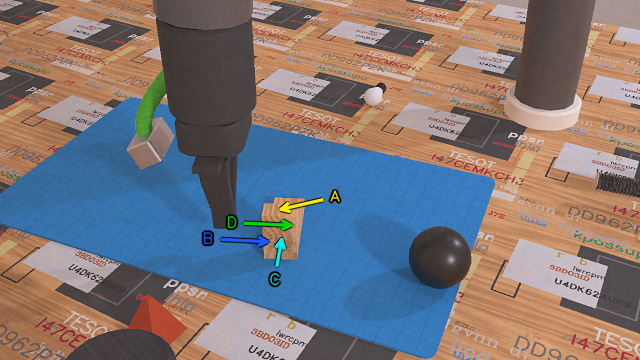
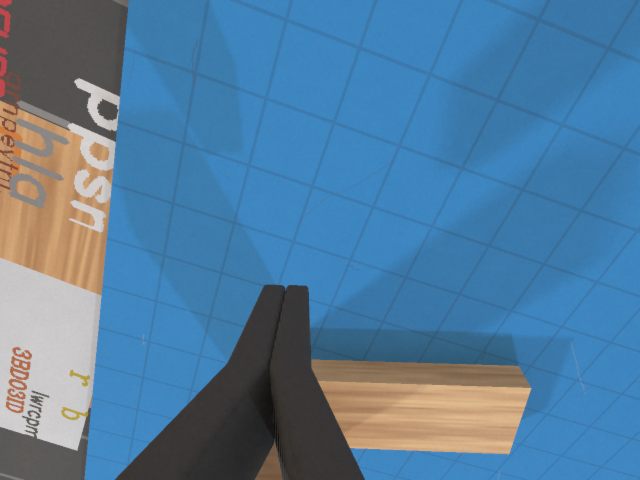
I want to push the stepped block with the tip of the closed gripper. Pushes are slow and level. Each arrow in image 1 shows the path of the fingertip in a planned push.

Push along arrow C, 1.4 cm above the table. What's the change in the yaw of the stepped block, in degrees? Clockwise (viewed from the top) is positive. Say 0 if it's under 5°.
0

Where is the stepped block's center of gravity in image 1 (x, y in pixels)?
[283, 227]
